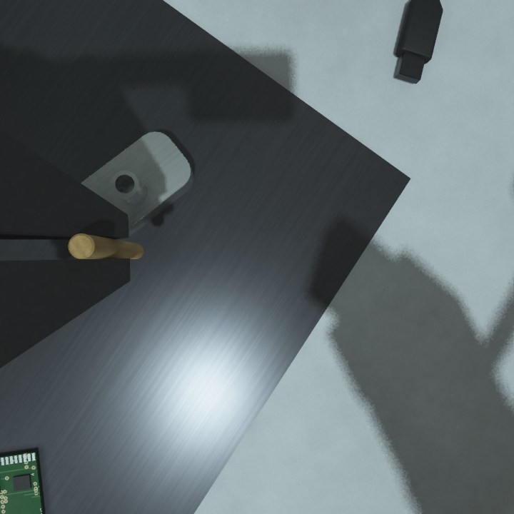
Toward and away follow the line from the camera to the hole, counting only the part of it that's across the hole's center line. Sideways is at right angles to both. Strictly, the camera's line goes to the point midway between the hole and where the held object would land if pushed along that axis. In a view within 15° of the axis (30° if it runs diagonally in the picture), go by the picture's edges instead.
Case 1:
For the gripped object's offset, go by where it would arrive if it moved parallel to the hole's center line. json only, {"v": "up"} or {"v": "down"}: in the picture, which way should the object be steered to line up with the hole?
{"v": "up"}
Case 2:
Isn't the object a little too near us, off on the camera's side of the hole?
Yes
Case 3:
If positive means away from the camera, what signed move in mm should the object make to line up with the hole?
+16.4 mm
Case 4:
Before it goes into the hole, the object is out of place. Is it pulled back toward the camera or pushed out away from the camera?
Pulled back
